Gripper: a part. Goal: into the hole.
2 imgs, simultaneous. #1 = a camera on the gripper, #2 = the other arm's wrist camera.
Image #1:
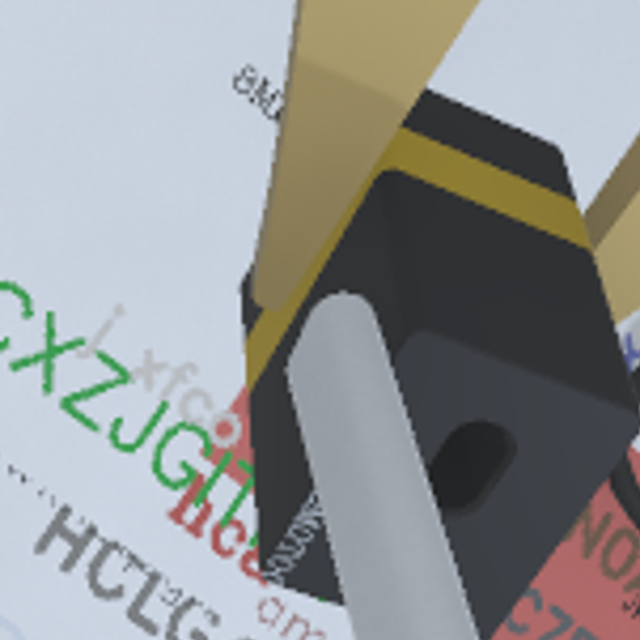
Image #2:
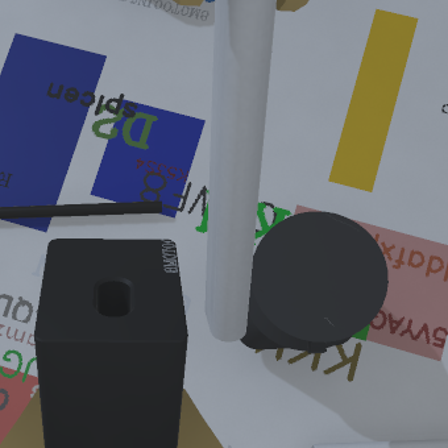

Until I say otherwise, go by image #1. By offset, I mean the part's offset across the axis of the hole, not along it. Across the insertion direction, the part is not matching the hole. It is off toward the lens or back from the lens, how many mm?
Toward the lens, 19.2 mm.
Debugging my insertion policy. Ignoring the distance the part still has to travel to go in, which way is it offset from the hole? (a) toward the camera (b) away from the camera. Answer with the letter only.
a
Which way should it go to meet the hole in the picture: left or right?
Right
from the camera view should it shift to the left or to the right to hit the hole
to the right
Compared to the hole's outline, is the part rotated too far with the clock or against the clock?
against
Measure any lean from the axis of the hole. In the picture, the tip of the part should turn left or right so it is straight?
right
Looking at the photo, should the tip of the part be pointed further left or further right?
It should be pointed further right.
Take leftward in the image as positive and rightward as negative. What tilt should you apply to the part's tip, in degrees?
-5°
